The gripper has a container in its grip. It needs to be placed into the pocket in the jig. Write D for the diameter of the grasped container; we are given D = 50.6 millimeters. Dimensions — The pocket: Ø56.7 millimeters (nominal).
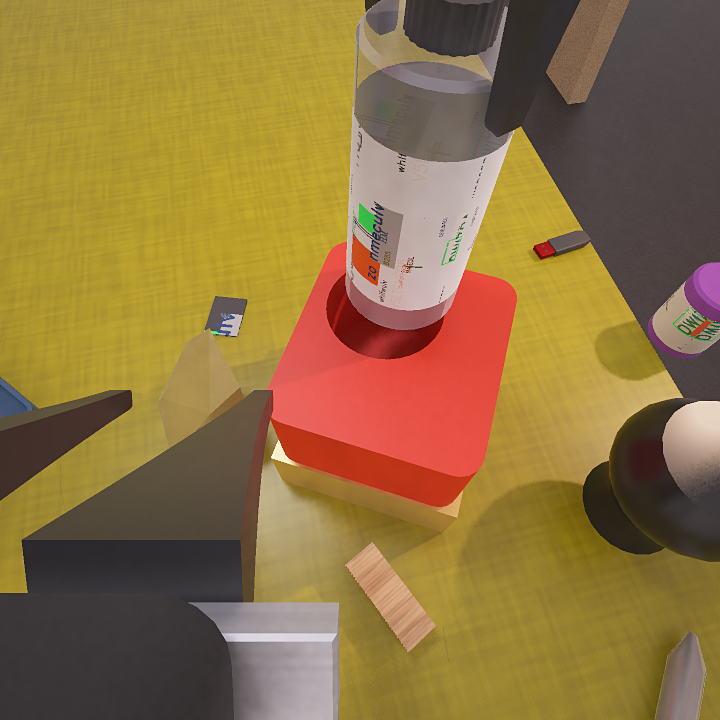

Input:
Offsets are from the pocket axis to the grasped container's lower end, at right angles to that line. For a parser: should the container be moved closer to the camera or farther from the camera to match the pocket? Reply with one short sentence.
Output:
It should be moved closer to the camera.
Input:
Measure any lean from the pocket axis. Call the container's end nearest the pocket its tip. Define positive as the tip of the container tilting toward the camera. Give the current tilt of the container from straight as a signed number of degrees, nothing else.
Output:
2
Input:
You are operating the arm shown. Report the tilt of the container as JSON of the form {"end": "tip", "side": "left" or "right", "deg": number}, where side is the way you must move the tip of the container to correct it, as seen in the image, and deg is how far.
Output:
{"end": "tip", "side": "right", "deg": 2}
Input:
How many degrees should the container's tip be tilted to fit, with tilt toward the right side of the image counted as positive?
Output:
2°
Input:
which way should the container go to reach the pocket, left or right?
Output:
left
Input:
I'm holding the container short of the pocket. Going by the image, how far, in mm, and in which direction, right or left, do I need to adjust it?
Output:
6 mm, left
